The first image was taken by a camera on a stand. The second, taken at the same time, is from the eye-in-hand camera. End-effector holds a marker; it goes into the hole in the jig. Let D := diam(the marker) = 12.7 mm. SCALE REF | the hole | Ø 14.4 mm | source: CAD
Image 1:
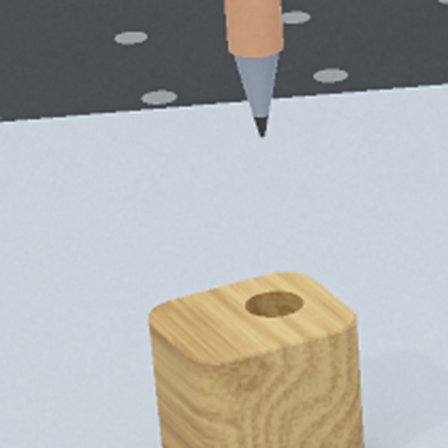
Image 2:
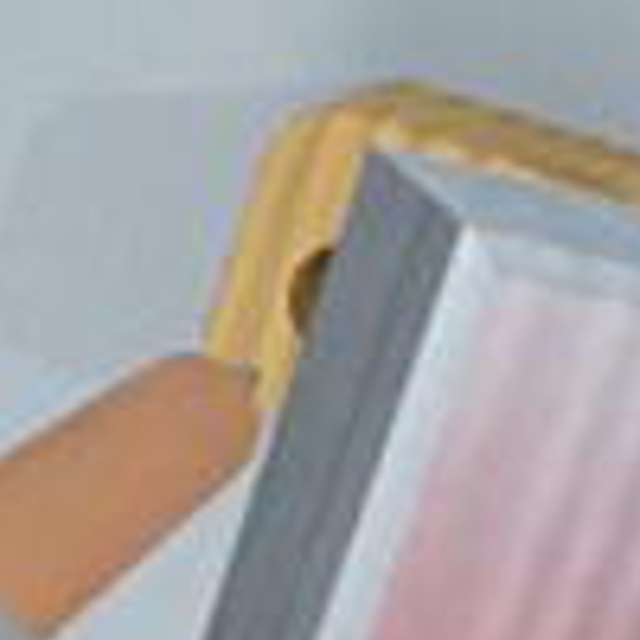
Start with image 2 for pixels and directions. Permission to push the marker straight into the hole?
Yes. It's lined up and straight, so guide it straight in.
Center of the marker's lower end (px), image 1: [262, 136]
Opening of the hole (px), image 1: [274, 304]
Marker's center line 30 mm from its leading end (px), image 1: [253, 12]
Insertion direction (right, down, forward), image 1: [0.03, 0.83, 0.55]
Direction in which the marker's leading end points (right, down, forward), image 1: [0.02, 0.83, 0.55]
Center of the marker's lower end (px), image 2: [252, 375]
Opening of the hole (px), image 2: [349, 303]
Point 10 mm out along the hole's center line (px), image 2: [330, 318]
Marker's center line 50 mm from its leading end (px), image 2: [90, 496]
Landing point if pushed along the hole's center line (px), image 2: [347, 302]
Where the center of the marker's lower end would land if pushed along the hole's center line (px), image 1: [275, 303]
